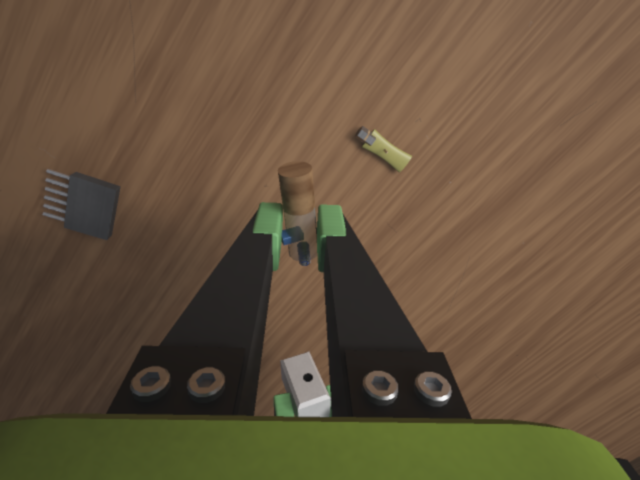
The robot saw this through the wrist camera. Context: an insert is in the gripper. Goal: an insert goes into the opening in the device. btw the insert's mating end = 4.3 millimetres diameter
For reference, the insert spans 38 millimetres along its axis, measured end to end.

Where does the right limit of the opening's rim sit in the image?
[313, 377]
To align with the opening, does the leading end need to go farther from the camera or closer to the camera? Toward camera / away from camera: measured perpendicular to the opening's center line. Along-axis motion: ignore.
farther
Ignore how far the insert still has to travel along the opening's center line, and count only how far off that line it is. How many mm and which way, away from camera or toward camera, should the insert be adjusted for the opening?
1 mm away from the camera.
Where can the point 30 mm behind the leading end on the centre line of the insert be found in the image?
[297, 191]
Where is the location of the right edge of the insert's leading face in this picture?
[310, 262]
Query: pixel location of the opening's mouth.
[308, 377]
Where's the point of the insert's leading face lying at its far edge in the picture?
[304, 258]
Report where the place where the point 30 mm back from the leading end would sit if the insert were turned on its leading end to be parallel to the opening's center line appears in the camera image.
[303, 188]
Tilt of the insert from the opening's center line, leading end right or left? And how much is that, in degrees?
right, 3.6°
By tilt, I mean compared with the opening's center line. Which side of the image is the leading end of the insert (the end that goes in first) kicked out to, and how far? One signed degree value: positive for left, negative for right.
-3.6°
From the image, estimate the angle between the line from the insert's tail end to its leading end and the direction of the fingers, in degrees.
81.5°
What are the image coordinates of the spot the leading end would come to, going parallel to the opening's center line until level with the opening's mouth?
[307, 380]
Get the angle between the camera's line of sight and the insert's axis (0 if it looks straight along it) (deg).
48.8°
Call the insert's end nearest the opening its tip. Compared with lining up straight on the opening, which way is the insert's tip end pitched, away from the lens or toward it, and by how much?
Away from the lens, 4.3°
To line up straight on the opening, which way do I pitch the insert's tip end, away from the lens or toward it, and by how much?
Toward the lens, 4.3°
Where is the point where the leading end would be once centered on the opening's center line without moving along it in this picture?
[305, 260]
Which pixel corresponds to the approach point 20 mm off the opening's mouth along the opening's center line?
[307, 349]
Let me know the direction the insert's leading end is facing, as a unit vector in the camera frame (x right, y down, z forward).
[0.06, 0.79, 0.61]
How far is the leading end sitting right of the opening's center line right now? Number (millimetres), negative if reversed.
0
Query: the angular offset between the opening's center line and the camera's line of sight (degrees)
36.0°
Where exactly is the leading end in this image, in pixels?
[304, 262]
